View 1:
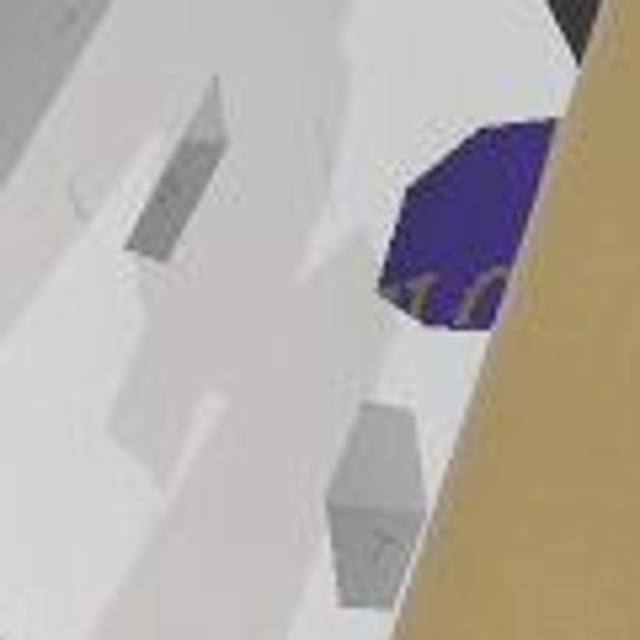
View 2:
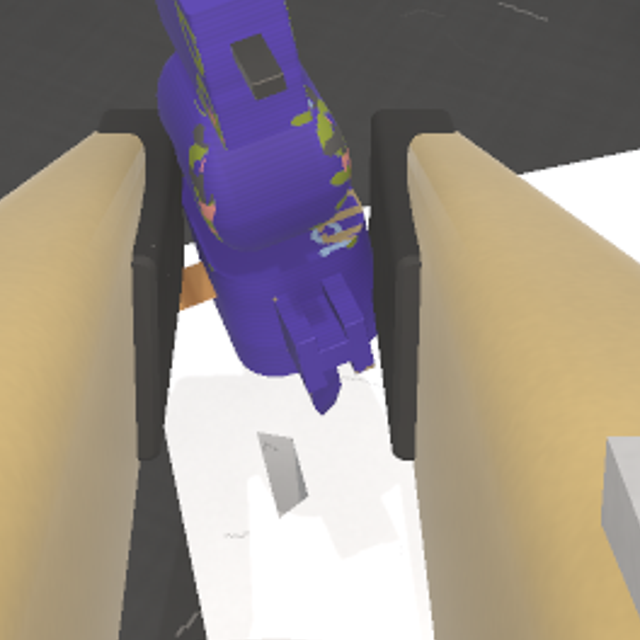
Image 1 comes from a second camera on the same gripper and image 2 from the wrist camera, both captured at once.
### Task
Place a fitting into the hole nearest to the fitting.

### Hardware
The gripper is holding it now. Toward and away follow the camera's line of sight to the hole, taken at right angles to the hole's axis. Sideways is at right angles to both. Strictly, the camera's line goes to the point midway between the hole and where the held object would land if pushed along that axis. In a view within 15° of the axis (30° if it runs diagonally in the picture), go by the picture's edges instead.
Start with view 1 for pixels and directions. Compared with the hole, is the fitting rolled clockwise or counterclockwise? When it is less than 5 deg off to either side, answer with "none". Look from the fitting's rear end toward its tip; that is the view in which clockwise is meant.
counterclockwise
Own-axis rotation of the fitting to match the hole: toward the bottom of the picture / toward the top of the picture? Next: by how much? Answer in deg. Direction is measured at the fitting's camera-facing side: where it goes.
up, 6 deg
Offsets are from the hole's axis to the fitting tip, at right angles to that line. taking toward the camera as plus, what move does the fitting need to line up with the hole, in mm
+3 mm
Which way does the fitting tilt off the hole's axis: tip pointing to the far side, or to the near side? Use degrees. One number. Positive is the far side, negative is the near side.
+3
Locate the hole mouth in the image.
(185, 179)
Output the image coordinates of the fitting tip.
(399, 248)
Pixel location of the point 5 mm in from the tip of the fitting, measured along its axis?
(480, 240)
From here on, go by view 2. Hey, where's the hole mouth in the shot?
(283, 470)
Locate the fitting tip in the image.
(320, 392)
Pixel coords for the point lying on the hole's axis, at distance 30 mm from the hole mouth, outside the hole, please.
(258, 271)
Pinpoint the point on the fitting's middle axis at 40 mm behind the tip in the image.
(238, 87)
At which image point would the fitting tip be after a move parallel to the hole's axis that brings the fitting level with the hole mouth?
(327, 464)
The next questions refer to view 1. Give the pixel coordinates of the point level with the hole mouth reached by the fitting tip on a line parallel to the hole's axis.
(216, 244)
